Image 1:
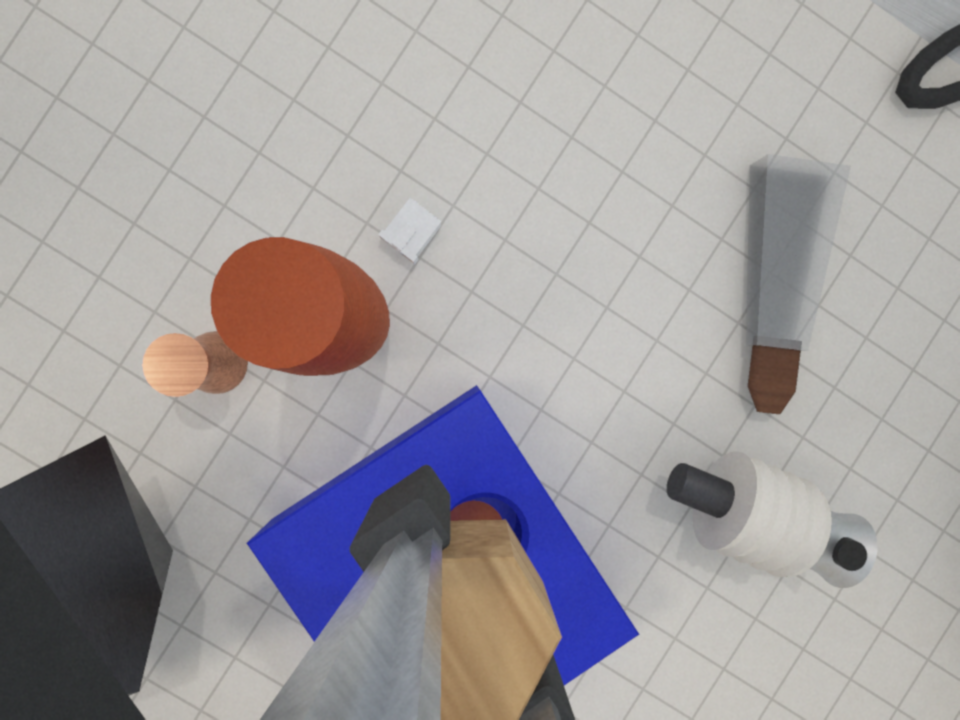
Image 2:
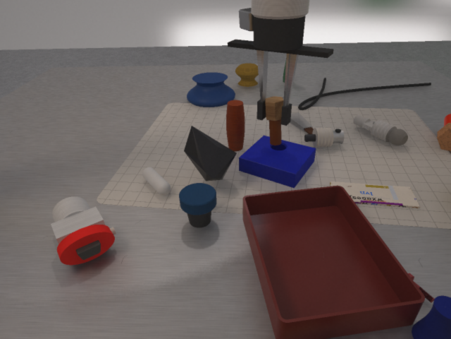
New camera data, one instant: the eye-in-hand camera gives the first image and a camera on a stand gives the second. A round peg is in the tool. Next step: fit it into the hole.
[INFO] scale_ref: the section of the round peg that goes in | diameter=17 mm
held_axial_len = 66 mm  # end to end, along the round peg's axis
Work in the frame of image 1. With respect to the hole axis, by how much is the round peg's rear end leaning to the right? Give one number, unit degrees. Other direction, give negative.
-2

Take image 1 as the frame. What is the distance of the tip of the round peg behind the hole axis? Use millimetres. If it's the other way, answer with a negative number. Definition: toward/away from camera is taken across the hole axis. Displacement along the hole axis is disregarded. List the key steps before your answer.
Image 1: leading end at [473, 532], hole at [485, 536]
Image 2: leading end at [275, 142], hole at [278, 146]
Let g be the gap along the axis, d the offset away from image 1's camera, and s the offset to the right in image 1
s ≈ -2.9 mm
In image 1 it looks -1.7 mm out along the axis: 0.33 g + 0.94 d + 0.03 s = -1.7
In image 2 it looks 4.8 mm out along the axis: 0.87 g - 0.35 d + 0.33 s = 4.8
Solving: g = 5.2 mm, d = -3.5 mm
So: -3.5

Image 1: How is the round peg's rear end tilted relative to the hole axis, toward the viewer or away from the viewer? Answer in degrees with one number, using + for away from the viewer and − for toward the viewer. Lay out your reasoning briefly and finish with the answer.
If it were straight, the round peg would be seen about 19° from end-on
It's seen about 14° from end-on
Its rear end leans 19 - 14 = 5° toward the viewer, so its leading end points away from the viewer
So: -5
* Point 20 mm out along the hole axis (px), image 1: [490, 564]
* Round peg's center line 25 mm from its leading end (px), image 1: [472, 559]
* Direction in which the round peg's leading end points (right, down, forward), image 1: [0.00, 0.06, 1.00]
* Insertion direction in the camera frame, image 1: [-0.05, -0.02, 1.00]
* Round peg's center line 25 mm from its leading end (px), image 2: [275, 127]
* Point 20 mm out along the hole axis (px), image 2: [279, 134]
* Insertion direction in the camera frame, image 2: [0.03, 0.84, 0.55]
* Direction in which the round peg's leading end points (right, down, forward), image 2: [0.11, 0.86, 0.50]
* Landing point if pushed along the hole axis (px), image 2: [275, 145]
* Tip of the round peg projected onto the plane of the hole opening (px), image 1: [473, 525]

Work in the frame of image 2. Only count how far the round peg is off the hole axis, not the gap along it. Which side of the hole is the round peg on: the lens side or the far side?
the far side

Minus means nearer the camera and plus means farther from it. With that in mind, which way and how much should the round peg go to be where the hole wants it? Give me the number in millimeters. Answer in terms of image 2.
-0.6 mm
